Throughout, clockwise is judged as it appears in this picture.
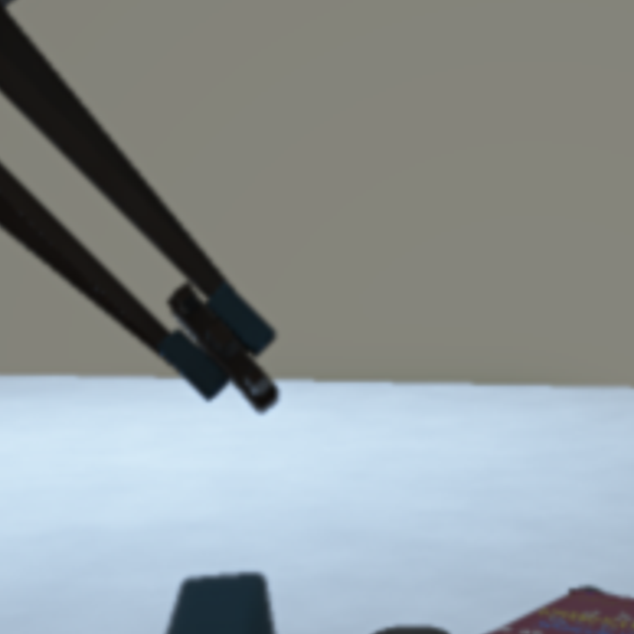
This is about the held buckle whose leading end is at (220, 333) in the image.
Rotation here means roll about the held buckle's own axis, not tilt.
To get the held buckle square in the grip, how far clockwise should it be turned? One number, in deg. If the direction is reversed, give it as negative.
-4
